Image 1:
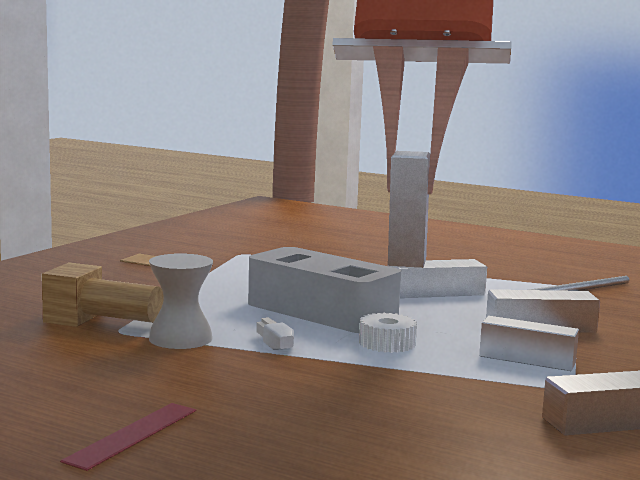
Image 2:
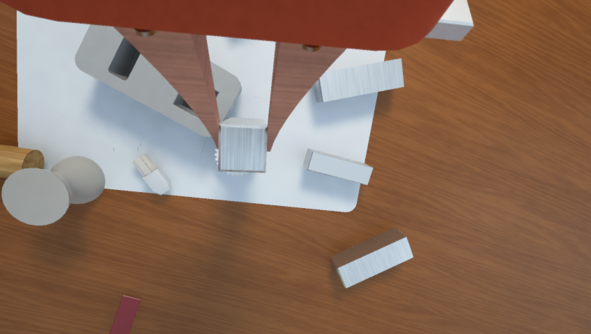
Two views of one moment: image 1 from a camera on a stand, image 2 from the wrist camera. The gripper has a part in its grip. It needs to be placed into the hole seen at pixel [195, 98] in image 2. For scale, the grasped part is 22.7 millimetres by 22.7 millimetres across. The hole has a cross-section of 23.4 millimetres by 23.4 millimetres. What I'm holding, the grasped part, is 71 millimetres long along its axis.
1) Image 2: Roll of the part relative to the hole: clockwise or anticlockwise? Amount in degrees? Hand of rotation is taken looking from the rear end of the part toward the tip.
Anticlockwise, 27°
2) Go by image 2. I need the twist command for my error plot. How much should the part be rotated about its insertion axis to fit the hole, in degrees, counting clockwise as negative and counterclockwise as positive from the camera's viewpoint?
-27°
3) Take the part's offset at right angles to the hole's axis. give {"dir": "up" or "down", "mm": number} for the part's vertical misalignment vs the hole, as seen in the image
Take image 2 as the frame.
{"dir": "down", "mm": 25}
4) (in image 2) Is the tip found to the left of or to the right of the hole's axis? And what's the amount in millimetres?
Right, 36 mm
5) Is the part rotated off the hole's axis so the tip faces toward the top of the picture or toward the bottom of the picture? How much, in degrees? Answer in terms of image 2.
Up, 1°
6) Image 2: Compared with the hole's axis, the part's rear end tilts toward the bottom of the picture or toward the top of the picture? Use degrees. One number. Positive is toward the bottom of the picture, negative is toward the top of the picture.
+1
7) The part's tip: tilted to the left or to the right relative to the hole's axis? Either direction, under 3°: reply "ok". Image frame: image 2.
ok
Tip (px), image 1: [407, 264]
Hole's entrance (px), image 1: [353, 271]
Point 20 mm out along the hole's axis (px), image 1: [355, 242]
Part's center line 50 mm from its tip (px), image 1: [409, 187]
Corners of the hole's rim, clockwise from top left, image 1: [329, 271], [349, 265], [377, 271], [358, 277]
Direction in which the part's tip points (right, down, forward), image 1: [-0.01, 0.97, 0.23]
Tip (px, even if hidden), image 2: [247, 134]
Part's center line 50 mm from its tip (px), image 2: [244, 143]
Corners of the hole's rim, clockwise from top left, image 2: [188, 75], [218, 92], [203, 121], [172, 104]
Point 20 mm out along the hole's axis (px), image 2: [190, 97]
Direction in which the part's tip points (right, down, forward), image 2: [-0.13, -0.21, 0.97]
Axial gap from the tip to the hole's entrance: 13 mm
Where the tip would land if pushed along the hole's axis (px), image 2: [247, 132]
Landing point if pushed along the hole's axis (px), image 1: [405, 284]
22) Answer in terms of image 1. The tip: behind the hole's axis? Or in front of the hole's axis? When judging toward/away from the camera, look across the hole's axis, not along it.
In front
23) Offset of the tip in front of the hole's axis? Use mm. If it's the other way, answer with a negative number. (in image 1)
+26
